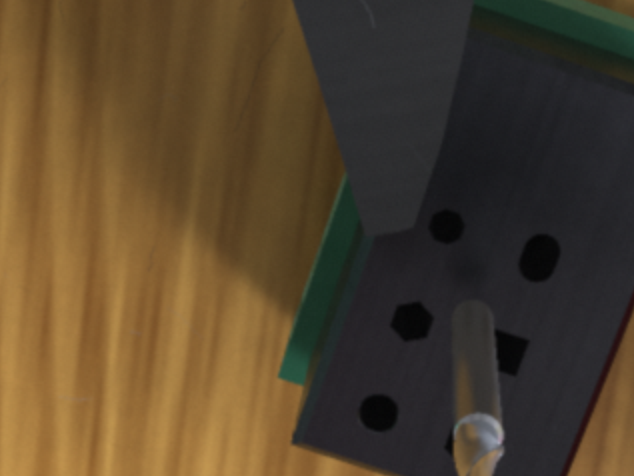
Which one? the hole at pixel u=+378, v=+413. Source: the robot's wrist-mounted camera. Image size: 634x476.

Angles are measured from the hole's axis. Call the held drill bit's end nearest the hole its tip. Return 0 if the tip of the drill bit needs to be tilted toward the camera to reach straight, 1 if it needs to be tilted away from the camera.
1
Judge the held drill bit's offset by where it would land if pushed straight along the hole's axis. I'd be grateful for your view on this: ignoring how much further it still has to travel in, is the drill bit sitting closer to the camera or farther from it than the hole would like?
closer
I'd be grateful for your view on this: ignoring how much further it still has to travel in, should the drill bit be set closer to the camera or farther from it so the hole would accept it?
farther
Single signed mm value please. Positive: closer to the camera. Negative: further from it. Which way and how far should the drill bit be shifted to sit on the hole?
-16.4
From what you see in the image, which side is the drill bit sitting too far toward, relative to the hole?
The right
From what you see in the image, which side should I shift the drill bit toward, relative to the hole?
The left
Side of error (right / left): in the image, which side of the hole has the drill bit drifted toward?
Right
